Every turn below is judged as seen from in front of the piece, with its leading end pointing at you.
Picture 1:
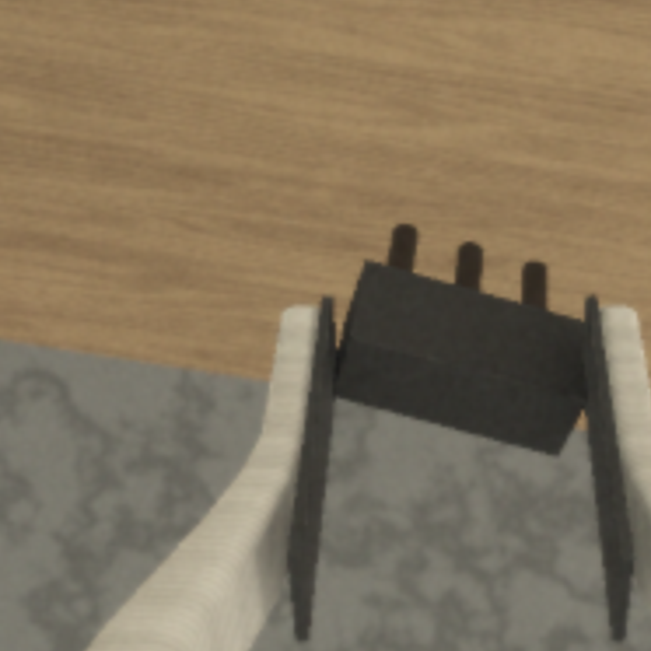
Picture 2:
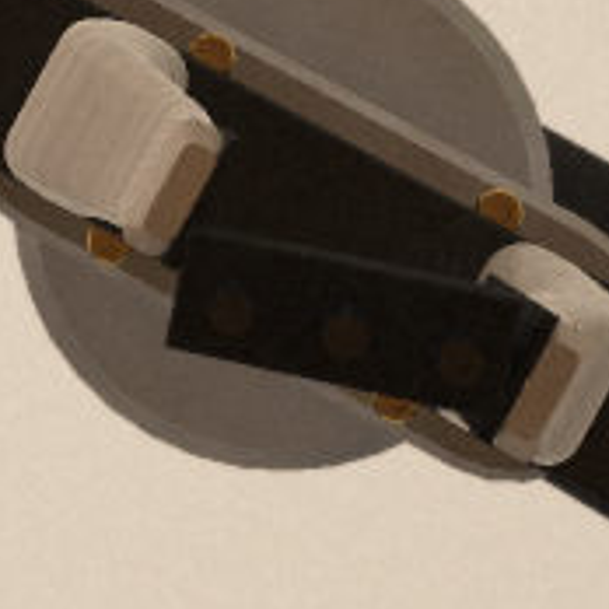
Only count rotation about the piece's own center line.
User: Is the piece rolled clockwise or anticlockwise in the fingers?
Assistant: anticlockwise
